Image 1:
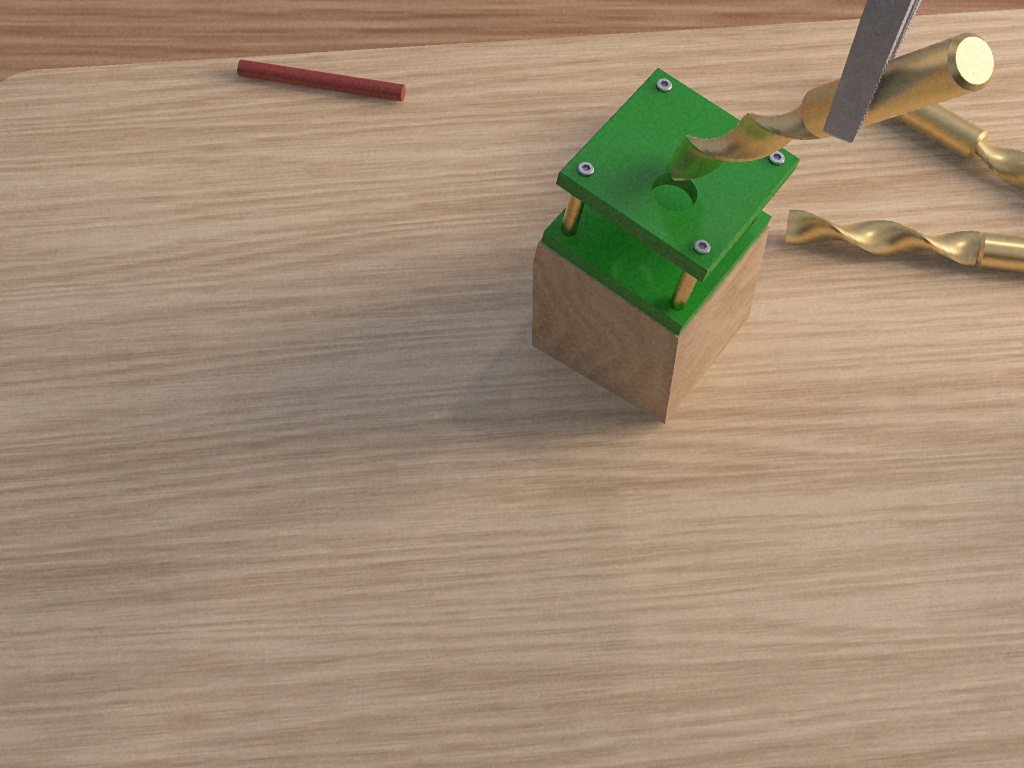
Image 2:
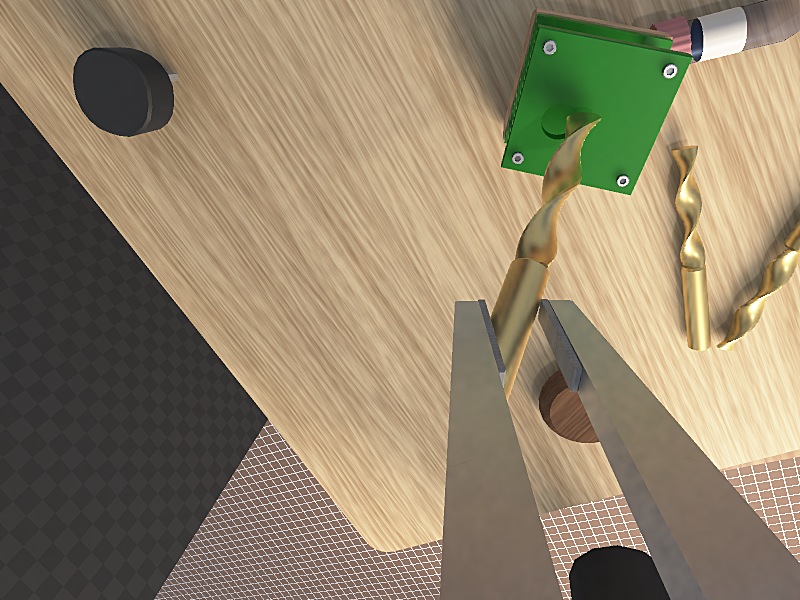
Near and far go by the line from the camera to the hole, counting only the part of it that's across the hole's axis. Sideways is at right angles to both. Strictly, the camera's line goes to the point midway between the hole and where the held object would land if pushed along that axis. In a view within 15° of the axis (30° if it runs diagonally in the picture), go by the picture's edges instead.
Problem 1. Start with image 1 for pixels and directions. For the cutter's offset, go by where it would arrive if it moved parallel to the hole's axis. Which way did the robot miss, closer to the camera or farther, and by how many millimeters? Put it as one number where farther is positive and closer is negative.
+8.2 mm

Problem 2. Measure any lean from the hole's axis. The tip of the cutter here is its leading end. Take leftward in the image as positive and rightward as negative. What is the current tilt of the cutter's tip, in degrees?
25°

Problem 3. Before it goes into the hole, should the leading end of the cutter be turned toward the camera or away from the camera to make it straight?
toward

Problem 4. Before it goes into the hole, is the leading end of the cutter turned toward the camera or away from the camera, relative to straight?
away
